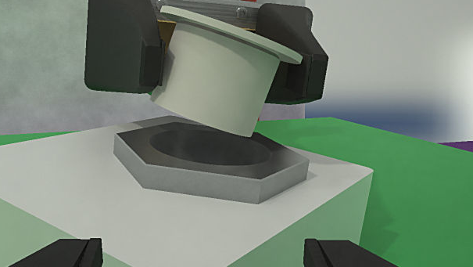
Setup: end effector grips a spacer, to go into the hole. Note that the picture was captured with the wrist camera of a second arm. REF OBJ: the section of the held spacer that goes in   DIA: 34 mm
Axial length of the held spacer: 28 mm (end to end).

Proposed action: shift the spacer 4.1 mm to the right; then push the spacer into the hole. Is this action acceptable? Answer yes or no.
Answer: No. Tilt the spacer's tail end 14 degrees to the left and 7 degrees toward the viewer, pivoting on its leading end. Then make that move, and guide it straight in.
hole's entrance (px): [210, 145]
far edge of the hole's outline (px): [211, 131]
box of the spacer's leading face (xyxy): [150, 98, 250, 136]
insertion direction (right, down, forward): [-0.10, 0.97, 0.24]
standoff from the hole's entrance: 8.8 mm
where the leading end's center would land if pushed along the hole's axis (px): [197, 143]
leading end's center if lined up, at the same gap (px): [213, 118]
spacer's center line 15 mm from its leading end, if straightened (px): [205, 69]
